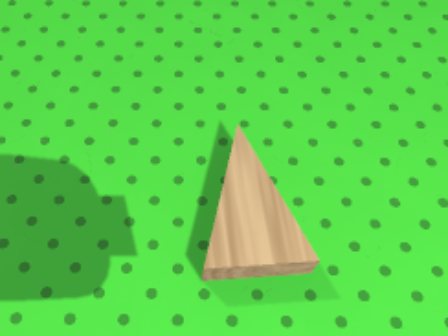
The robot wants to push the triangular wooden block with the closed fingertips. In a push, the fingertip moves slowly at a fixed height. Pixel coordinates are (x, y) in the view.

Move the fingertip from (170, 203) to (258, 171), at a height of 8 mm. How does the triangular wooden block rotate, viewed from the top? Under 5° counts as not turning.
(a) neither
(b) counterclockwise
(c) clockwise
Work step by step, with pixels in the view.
In the view, it goes mostly right.
The center of mass is at (250, 220).
The push's line passes above the center of mass.
Pushing right, above the center of mass, turns it clockwise.
Answer: c
